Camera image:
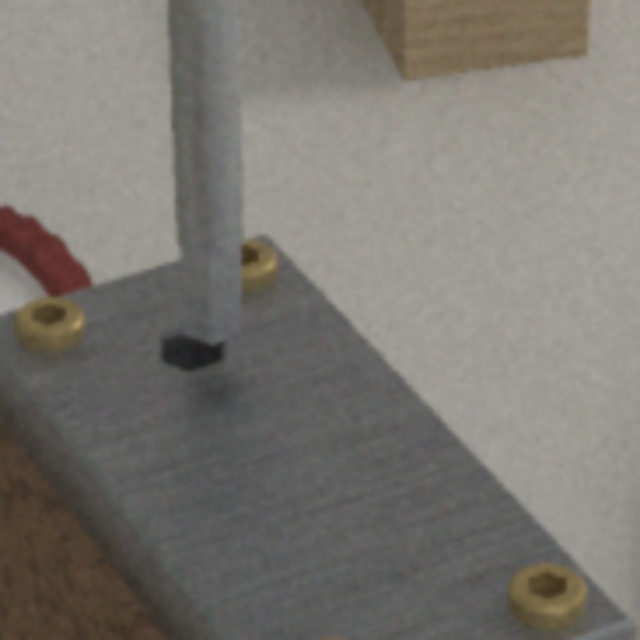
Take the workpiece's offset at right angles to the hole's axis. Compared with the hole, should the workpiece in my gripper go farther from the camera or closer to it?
It should go farther from the camera.
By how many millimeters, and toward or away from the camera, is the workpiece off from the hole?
2 mm toward the camera.
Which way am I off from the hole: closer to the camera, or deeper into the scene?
Closer to the camera.
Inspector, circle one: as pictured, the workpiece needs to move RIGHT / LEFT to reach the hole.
Left
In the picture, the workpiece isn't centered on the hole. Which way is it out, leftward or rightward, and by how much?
Rightward, 2 mm
